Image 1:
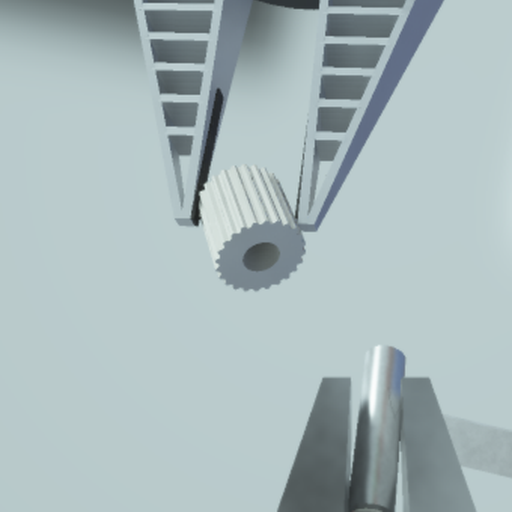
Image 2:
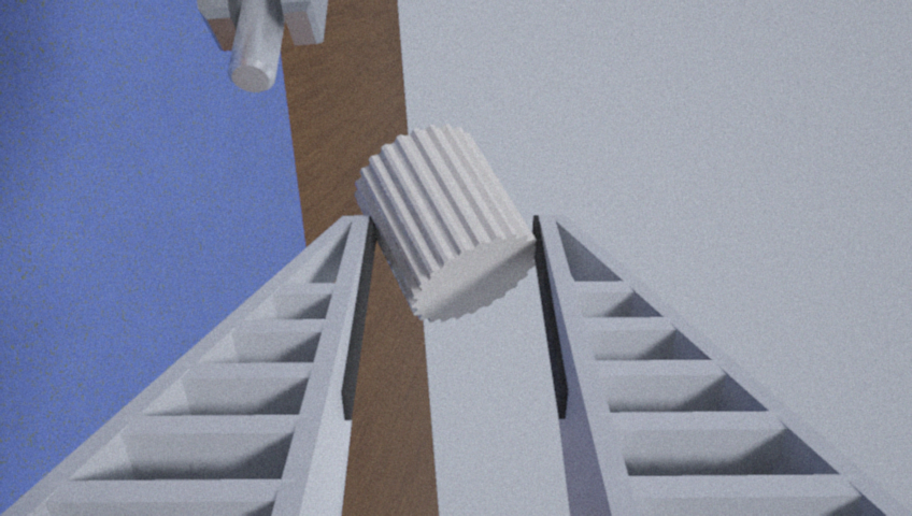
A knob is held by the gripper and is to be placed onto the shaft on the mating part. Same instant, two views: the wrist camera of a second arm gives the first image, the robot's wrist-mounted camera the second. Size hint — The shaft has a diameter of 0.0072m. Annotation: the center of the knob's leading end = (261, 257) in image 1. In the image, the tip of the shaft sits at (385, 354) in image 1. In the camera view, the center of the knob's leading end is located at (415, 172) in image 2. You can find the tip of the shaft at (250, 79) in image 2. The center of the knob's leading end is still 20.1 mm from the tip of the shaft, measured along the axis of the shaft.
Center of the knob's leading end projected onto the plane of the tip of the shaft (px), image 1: (239, 339)
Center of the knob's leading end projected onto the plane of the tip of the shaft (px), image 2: (418, 69)
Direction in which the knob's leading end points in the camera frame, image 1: [0.35, 0.55, -0.76]
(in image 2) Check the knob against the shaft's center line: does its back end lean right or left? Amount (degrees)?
Right, 25.2°
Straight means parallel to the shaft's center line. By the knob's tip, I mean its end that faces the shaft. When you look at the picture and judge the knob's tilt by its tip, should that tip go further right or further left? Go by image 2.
The tip should go further right.
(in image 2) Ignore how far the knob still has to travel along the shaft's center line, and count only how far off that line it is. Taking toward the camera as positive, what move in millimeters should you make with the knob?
-7.3 mm
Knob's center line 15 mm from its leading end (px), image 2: (463, 255)
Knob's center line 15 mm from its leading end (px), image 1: (244, 210)
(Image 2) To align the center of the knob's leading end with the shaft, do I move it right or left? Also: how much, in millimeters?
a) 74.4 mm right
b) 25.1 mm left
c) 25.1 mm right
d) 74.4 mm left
b
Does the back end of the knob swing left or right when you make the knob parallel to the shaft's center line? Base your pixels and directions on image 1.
Right
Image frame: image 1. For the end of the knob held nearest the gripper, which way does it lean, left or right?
left
